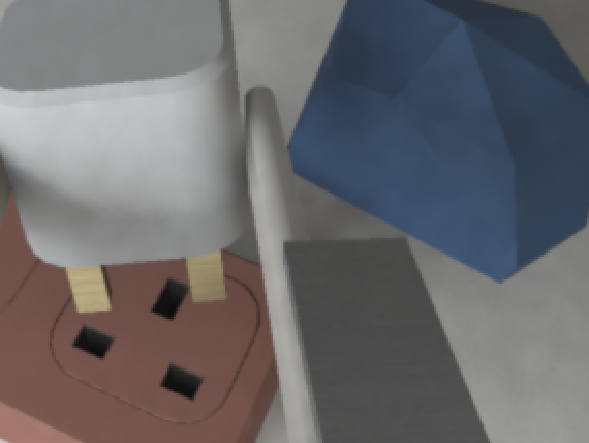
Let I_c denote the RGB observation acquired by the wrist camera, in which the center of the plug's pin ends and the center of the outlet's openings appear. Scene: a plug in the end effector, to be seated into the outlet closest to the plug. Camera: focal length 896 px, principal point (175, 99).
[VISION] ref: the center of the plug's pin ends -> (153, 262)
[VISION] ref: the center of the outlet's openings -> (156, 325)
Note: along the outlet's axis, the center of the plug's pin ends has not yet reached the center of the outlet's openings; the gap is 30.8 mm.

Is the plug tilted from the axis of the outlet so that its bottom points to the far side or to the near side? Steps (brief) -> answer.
If it were straight, the plug would be seen about 31° from end-on
It's seen about 44° from end-on
Its back end leans 44 - 31 = 13° to the far side, so its bottom points to the near side
Answer: near side
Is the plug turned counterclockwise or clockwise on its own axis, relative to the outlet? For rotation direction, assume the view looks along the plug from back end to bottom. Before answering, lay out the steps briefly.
Across its bottom, its midline runs from (83, 269) to (223, 256)
Matched to the outlet, that would run from (93, 245) to (217, 281)
So it's rolled about 27° counterclockwise
Answer: counterclockwise
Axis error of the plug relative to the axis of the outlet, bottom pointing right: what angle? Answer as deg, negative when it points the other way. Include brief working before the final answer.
Bottom at (153, 262)
50 mm back along its center line: (112, 55)
If it were straight, that would be at (139, 96)
The difference has a component of 24.1 px left
At about 6.17 px/mm, that's 24.1 / 6.17 = 3.9 mm
Its back end leans asin(3.9 / 50) = 4° that way, so its bottom points right
Answer: 4
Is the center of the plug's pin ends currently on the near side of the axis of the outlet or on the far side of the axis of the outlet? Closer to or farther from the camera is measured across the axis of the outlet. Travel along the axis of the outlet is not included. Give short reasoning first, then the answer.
Bottom at (153, 262), outlet at (156, 325)
Gap along the axis ≈ 30.8 mm
Pushed straight in, it lands at (159, 334)
Its miss has a component of 9.1 px to the near side
Scale that way ≈ 4.07 px/mm
Offset = 9.1 / 4.07 = 2.2 mm
Answer: near side
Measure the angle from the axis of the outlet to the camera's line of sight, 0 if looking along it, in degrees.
27
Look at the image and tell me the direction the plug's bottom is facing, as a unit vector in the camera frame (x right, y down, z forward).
[0.12, 0.80, 0.59]
